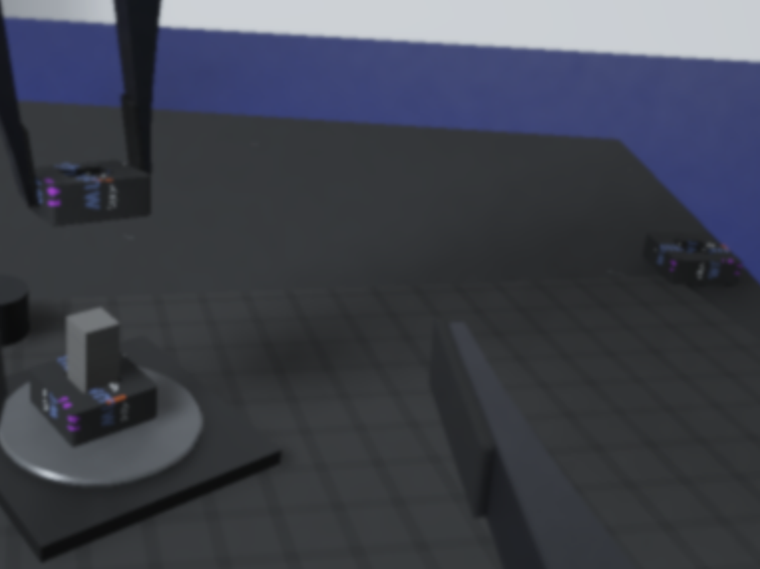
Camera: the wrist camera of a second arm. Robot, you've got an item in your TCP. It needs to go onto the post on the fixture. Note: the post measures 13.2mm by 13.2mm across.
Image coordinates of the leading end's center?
(86, 210)

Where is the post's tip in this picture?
(93, 320)

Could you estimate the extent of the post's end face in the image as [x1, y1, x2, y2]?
[66, 307, 119, 333]

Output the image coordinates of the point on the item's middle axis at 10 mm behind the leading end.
(86, 181)

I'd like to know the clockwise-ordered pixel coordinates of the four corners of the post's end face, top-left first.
(66, 316), (100, 307), (119, 323), (85, 333)

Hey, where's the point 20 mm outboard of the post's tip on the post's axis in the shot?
(93, 266)

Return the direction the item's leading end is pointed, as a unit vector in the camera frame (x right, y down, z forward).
[0.01, 0.98, 0.18]

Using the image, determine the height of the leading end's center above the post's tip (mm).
38.8 mm

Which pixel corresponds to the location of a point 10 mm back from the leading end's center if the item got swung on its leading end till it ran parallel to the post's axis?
(87, 182)

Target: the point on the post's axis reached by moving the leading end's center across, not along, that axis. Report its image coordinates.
(93, 215)

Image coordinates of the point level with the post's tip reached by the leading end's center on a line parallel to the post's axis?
(86, 315)

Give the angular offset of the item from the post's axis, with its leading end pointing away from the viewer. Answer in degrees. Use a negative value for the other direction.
-10

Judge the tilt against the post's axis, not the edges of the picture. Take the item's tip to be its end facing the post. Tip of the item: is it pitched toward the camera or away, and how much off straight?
Toward, 10°

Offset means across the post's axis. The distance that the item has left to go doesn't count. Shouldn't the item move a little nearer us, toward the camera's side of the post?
Yes

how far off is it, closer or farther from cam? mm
farther, 3.5 mm

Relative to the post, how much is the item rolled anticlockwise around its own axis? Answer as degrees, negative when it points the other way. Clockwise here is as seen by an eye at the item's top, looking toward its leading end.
-10

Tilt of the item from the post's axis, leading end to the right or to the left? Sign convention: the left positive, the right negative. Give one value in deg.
-2

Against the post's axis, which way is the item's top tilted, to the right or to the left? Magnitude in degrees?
left, 2 degrees

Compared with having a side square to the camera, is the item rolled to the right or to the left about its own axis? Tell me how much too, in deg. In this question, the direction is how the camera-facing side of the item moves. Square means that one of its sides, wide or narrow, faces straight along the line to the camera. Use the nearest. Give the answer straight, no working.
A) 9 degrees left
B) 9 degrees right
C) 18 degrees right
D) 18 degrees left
C
